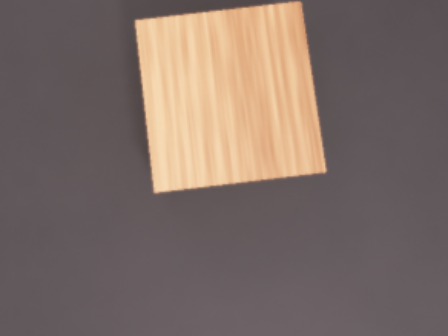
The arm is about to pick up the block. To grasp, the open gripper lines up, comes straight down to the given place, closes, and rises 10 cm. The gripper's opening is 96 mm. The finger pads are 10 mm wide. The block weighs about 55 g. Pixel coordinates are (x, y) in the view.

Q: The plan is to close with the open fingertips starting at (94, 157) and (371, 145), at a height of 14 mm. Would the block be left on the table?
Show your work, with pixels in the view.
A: Way in: clear.
The fingers overlap it by 16 mm from their tips.
Width at the pads: 54 mm
Once gripped, the pads press on it about 5° from head-on.
Weight: about 55 g
Center of mass: (225, 100), 18 mm horizontally from the middle of where it's gripped
The pads can hold that.
Answer: No.
